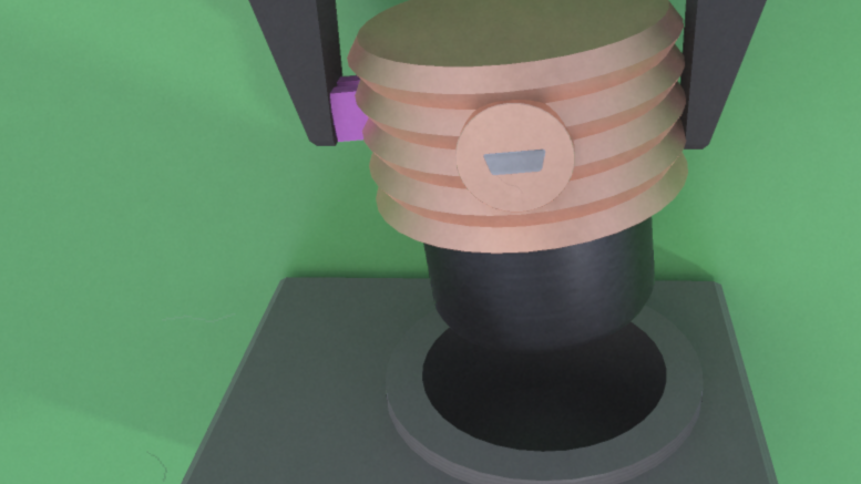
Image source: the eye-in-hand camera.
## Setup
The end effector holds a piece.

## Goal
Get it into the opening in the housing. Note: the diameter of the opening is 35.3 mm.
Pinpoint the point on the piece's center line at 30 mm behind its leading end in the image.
(521, 89)

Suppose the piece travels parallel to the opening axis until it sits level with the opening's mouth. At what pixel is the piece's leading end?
(544, 359)

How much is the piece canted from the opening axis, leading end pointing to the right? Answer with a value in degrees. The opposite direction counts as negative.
+6

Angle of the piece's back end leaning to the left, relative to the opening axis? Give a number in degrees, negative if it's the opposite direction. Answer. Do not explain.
+6

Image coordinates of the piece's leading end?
(544, 290)

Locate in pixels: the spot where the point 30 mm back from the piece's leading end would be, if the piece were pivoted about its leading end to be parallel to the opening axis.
(545, 89)

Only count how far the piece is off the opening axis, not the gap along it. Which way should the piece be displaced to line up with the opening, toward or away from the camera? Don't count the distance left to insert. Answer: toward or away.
toward

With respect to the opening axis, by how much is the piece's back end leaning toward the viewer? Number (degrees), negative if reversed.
-1

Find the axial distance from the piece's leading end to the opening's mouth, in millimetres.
11.9 mm

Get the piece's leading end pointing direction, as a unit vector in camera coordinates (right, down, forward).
[0.10, 0.88, 0.46]

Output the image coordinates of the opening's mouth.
(544, 366)
